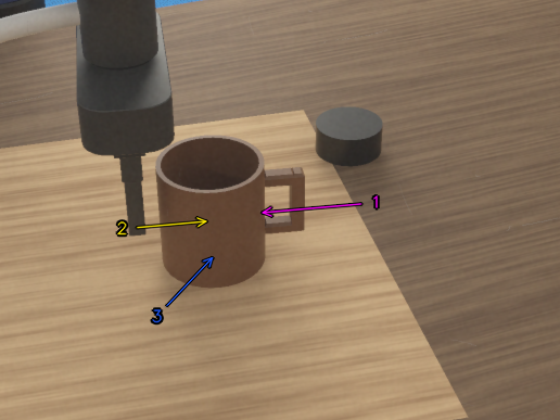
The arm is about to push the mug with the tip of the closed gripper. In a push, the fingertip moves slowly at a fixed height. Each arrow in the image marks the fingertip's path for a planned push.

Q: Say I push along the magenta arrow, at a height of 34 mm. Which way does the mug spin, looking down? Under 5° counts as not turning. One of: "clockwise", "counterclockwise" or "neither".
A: neither

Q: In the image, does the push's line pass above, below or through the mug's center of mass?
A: Through it

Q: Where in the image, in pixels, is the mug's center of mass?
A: (220, 216)

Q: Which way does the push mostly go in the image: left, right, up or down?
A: left

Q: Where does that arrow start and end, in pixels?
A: From (361, 203) to (262, 212)
